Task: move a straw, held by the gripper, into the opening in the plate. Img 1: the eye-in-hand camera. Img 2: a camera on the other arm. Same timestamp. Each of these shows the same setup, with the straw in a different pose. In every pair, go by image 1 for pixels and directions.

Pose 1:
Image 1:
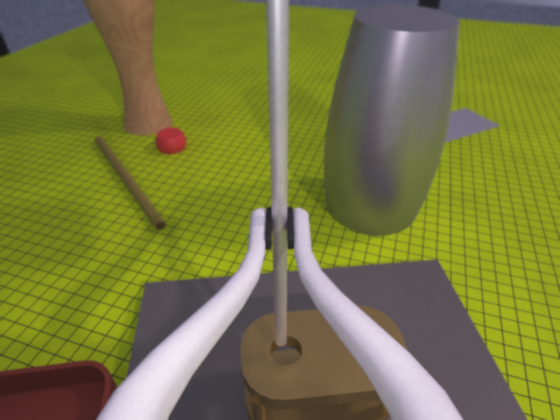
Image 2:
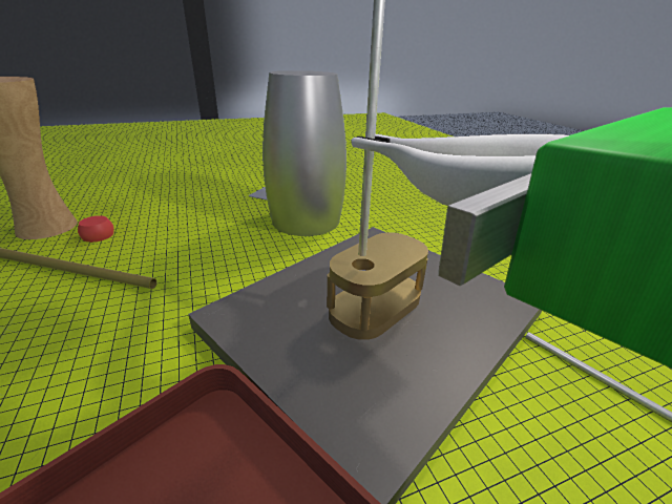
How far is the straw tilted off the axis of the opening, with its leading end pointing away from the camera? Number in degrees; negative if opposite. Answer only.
0

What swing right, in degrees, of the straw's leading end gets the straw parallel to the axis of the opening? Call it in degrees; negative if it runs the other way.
0

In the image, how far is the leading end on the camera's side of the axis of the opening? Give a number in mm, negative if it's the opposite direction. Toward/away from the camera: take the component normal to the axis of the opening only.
0.9

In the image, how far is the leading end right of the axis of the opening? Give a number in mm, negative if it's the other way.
-2.1
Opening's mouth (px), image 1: (286, 350)
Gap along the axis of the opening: 7.7 mm

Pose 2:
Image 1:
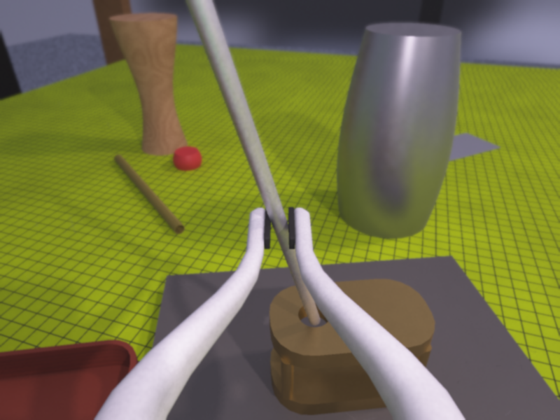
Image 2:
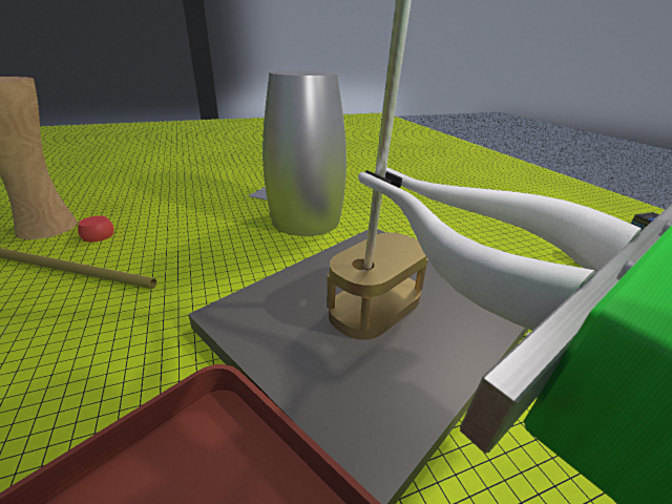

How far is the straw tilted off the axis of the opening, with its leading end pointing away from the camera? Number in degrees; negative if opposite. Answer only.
17

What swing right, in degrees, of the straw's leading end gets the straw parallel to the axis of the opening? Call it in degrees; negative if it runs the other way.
-11

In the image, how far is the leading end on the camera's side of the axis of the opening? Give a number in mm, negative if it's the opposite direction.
3.6

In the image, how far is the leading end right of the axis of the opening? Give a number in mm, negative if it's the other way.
0.5
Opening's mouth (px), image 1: (313, 314)
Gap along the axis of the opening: 0.9 mm

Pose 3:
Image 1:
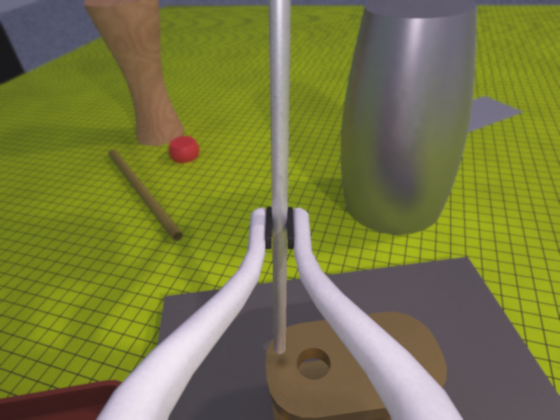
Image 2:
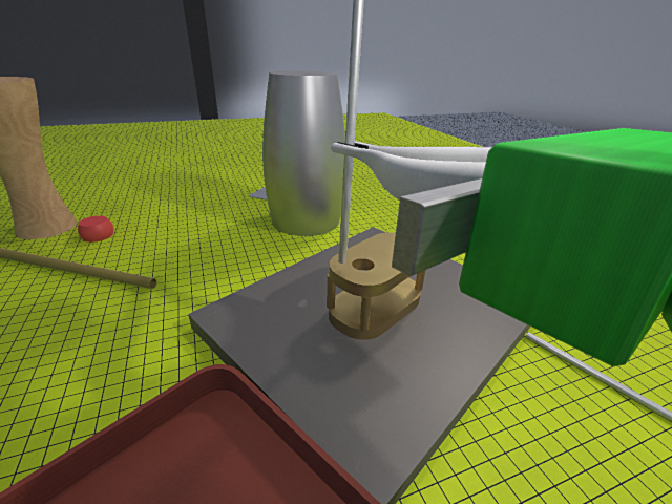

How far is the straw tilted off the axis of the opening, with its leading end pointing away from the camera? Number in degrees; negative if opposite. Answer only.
-3

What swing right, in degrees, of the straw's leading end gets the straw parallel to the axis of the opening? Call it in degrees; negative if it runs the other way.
4

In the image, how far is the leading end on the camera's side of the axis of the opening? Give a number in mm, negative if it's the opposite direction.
-4.2

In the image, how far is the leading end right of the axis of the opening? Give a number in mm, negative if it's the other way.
-12.1
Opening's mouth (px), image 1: (313, 363)
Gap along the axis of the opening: 4.6 mm
